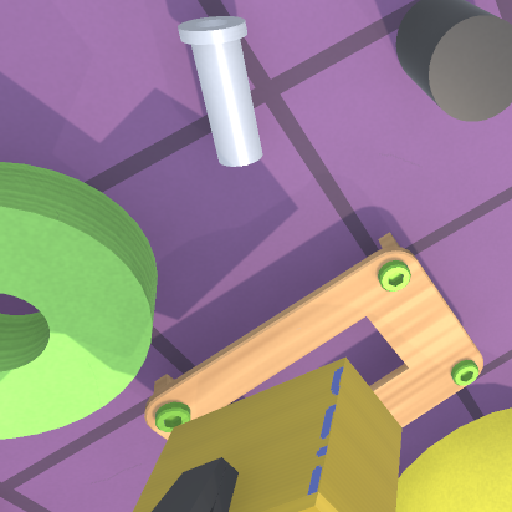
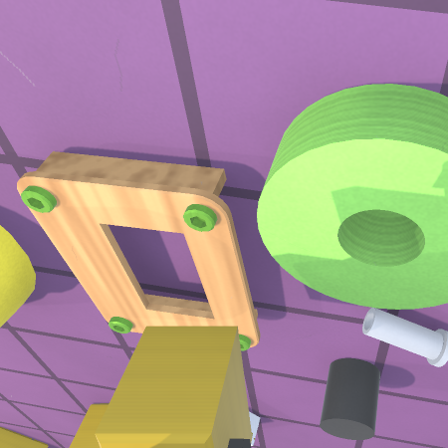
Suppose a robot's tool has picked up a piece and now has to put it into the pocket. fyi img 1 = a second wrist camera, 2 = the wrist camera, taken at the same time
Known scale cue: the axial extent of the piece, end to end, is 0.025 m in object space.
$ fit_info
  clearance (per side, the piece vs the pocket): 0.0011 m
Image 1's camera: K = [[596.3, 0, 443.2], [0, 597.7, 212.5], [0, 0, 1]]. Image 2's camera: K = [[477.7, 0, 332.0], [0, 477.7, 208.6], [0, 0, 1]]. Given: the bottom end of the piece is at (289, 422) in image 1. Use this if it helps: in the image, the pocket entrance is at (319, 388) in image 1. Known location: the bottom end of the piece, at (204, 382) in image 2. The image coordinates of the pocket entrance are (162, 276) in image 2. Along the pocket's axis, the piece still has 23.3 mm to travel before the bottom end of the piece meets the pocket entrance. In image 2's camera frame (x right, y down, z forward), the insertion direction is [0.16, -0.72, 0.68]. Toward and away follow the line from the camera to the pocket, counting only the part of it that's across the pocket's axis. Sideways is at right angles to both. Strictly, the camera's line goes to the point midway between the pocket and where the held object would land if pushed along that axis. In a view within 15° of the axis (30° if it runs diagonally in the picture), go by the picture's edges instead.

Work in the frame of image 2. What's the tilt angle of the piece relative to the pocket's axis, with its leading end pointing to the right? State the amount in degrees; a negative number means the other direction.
-1
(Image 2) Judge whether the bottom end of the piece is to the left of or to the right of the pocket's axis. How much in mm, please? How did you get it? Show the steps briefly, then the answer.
Leading end at (204, 382), pocket at (162, 276)
Gap along the axis ≈ 23.3 mm
Pushed straight in, it lands at (237, 289)
Its miss has a component of 74.0 px to the right
Scale that way ≈ 4.2 px/mm
Offset = 74.0 / 4.2 = 17.6 mm
Answer: right, 17.6 mm
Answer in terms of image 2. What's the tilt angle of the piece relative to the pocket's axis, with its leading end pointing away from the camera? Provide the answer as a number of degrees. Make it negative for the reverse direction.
+19
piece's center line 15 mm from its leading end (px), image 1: (265, 505)
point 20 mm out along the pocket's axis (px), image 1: (336, 463)
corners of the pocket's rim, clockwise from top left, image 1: (219, 409), (366, 316), (409, 368), (275, 454)
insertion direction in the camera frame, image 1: [-0.33, -0.47, 0.82]
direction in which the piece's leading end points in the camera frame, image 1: [0.00, -0.49, 0.87]
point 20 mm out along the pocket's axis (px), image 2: (125, 351)
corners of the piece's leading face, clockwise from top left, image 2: (154, 326), (233, 326), (248, 430), (179, 430)
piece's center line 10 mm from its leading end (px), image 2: (192, 424)
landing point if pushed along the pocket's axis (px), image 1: (275, 333)
